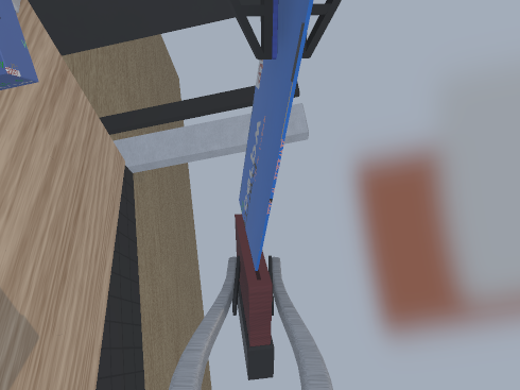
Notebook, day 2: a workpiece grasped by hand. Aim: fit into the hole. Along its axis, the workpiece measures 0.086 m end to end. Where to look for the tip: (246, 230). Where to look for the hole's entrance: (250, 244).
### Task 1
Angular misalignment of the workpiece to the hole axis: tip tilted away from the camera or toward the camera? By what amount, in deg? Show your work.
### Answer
If it were straight, the workpiece would be seen about 60° from end-on
It's seen about 61° from end-on
Its back end leans 61 - 60 = 1° away from the camera, so its tip points toward the camera
Final answer: Toward, 1°
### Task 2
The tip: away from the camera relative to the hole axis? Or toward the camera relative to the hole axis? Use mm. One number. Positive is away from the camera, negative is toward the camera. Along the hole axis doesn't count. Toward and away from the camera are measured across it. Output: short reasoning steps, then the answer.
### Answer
Tip at (246, 230), hole at (250, 244)
Gap along the axis ≈ 20.0 mm
Pushed straight in, it lands at (247, 270)
Its miss has a component of 26.2 px toward the camera
Scale that way ≈ 1.27 px/mm
Offset = 26.2 / 1.27 = 20.6 mm
Final answer: -20.6
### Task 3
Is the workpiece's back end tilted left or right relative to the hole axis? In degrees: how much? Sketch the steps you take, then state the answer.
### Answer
Tip at (246, 230)
50 mm back along its center line: (270, 92)
If it were straight, that would be at (243, 90)
The difference has a component of 26.9 px right
At about 3.2 px/mm, that's 26.9 / 3.2 = 8.4 mm
Its back end leans asin(8.4 / 50) = 10° that way, so its tip points left
Final answer: Right, 10°
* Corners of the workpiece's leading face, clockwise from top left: (239, 201), (240, 201), (257, 268), (254, 268)
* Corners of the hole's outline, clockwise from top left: (242, 217), (245, 217), (260, 278), (256, 279)
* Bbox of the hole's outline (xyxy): [242, 217, 260, 279]
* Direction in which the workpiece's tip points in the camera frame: [-0.15, 0.82, 0.55]
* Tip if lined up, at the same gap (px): (249, 206)
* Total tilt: 10°
